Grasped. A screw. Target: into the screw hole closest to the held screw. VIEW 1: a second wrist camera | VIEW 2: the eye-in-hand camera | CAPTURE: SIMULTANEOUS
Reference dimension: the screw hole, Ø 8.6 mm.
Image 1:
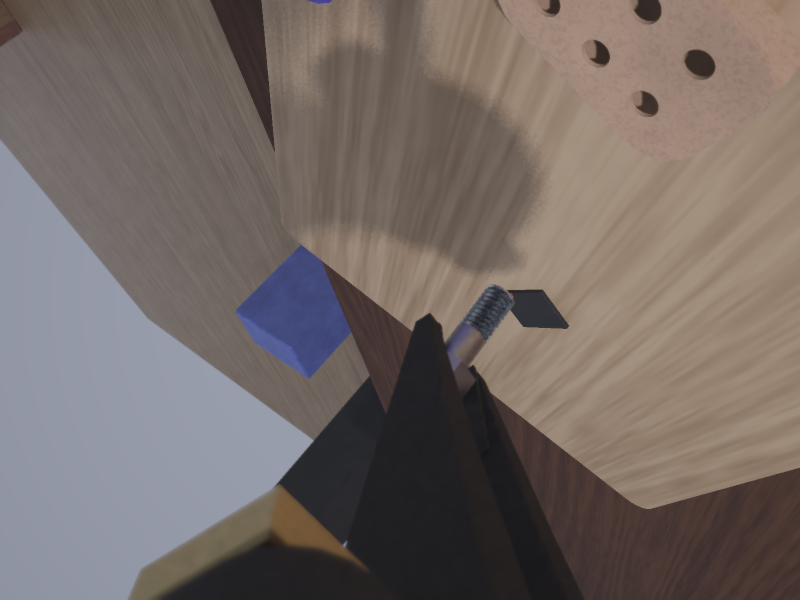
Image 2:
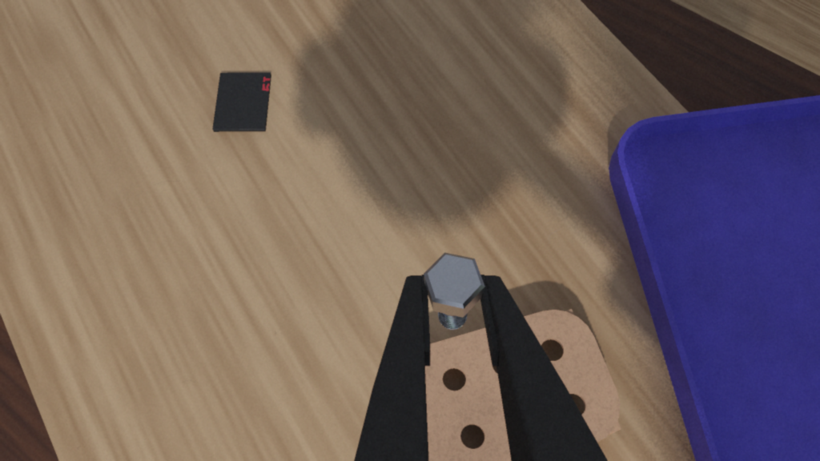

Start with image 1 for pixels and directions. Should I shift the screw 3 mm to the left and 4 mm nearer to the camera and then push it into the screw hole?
Not yet. Tilt the screw's back end 2° to the left, pivoting on its tip. Then make that move, and guide it straight in.
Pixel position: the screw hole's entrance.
(643, 104)
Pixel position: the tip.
(501, 294)
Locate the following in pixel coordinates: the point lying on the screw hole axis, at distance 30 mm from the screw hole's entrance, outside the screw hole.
(587, 172)
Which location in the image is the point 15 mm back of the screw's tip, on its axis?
(466, 341)
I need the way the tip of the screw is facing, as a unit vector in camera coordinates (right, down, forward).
[0.59, -0.72, 0.37]
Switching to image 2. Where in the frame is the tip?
(452, 315)
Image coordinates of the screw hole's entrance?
(454, 379)
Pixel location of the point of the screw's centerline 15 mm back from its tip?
(453, 298)
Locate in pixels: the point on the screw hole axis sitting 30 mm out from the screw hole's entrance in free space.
(458, 359)
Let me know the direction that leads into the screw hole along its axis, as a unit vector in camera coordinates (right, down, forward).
[0.01, 0.41, 0.91]
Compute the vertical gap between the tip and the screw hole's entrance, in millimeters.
71
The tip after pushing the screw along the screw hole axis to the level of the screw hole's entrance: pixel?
(443, 373)
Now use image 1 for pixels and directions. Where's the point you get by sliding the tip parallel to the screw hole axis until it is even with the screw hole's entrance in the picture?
(645, 117)
